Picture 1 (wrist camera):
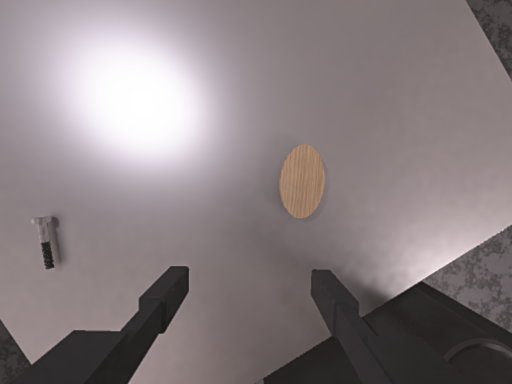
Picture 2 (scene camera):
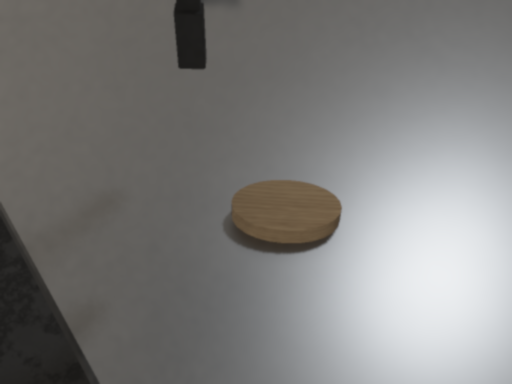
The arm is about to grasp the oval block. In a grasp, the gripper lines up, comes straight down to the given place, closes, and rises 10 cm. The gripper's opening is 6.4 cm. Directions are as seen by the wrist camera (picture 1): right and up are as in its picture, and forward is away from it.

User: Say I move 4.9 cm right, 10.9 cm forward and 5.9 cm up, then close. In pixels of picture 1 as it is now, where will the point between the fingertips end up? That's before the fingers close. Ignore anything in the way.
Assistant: (303, 179)

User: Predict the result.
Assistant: It's held firmly, and lifts cleanly.

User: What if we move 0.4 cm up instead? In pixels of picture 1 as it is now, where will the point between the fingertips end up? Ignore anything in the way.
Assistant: (250, 274)

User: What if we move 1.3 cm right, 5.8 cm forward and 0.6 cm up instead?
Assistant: (269, 246)
